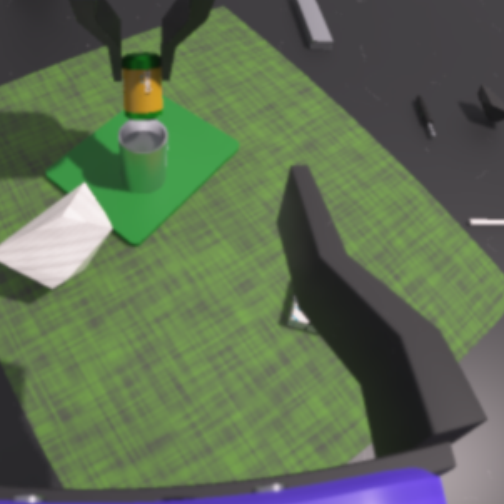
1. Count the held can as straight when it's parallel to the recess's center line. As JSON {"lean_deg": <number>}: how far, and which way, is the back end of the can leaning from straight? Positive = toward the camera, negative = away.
{"lean_deg": -31}
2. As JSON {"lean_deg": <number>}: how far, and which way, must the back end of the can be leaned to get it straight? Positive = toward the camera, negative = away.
{"lean_deg": 31}
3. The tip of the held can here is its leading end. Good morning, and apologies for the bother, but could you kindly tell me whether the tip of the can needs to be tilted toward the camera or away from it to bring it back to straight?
Away
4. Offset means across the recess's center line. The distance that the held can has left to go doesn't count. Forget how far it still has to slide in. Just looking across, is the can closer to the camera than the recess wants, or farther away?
farther away
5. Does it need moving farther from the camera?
No.
